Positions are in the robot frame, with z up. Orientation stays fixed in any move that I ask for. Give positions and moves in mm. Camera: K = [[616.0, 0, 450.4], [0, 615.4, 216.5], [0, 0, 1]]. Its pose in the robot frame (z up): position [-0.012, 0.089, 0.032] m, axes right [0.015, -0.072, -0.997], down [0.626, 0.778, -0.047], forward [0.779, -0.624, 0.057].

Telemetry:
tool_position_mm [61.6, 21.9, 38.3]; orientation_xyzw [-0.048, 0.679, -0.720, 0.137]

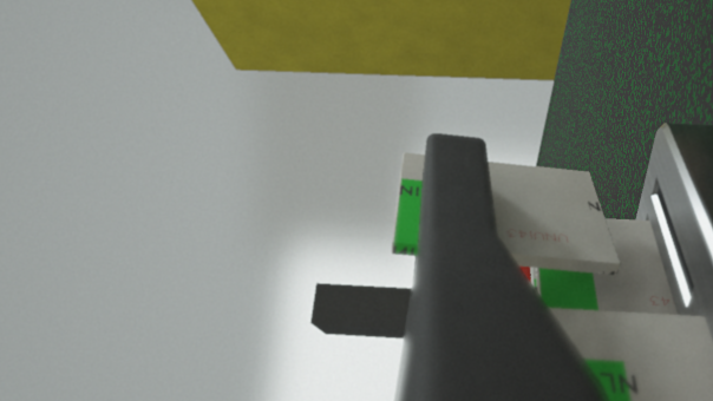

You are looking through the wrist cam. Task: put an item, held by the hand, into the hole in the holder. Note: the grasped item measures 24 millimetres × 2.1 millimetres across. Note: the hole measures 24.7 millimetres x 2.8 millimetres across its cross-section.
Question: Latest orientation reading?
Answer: [-0.048, 0.679, -0.720, 0.137]
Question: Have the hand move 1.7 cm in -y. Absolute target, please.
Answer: [61.6, 4.9, 38.3]
